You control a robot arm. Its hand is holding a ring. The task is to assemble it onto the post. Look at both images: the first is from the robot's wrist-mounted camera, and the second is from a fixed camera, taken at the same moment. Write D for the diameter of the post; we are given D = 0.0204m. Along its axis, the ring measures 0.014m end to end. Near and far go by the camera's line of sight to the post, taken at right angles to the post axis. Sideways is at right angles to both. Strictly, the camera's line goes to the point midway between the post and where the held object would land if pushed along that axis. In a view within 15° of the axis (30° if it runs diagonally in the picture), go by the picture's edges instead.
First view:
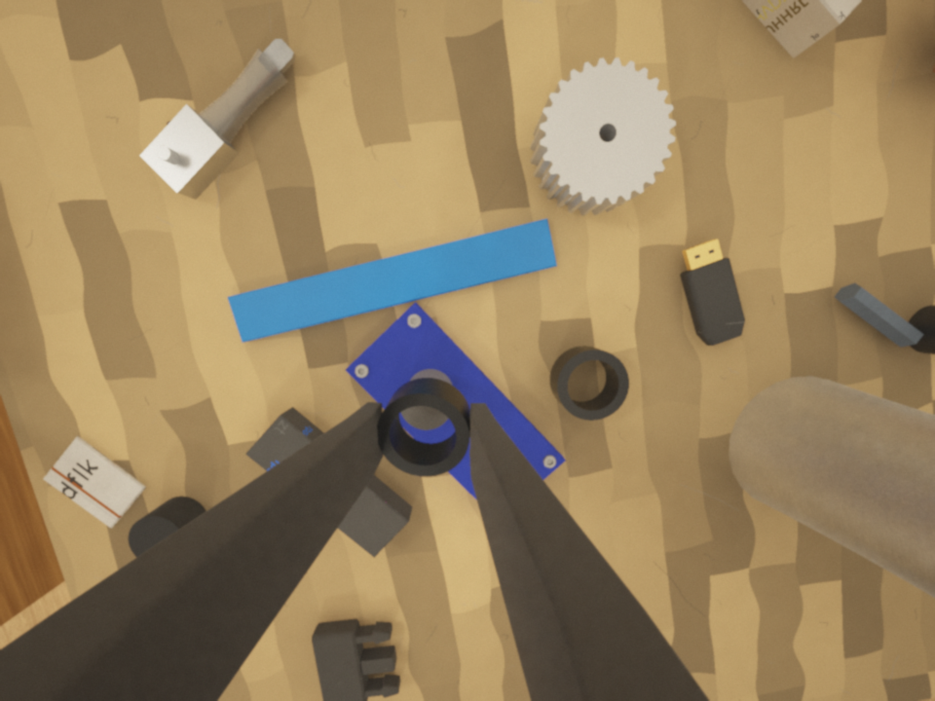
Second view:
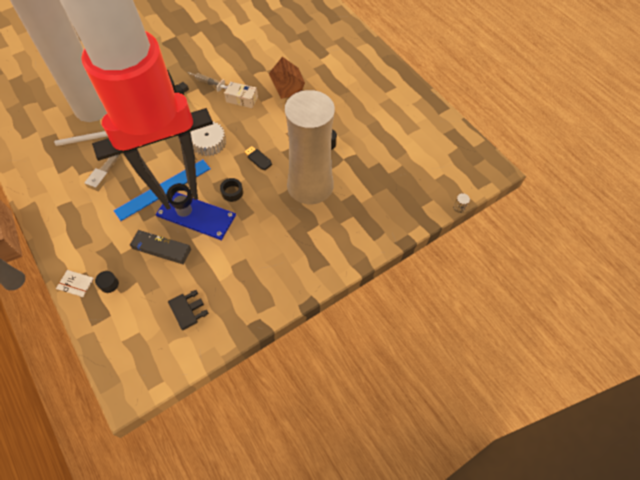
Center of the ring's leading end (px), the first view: (429, 416)
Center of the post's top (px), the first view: (426, 404)
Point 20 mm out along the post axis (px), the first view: (420, 421)
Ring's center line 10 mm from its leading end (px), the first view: (424, 430)
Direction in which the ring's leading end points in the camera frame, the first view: [0.05, -0.29, 0.96]
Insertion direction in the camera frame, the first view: [-0.02, -0.14, 0.99]
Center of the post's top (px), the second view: (180, 202)
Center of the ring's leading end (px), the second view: (181, 198)
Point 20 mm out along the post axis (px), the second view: (177, 193)
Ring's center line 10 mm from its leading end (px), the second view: (179, 195)
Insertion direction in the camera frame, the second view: [-0.01, 0.48, 0.87]
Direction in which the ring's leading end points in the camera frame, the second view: [-0.02, 0.33, 0.94]
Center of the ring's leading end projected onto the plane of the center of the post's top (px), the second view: (182, 202)
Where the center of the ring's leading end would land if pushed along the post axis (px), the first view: (431, 409)

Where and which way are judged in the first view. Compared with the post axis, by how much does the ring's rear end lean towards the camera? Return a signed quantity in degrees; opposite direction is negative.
-10

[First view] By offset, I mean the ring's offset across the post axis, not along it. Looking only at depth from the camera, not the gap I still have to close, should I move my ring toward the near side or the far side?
Toward the near side.

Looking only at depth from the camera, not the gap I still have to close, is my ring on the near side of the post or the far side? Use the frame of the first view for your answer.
It's on the far side.

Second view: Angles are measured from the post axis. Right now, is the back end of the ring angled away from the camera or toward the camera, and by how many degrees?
Toward the camera, 9 degrees

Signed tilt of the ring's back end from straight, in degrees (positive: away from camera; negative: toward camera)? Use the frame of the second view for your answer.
-9°
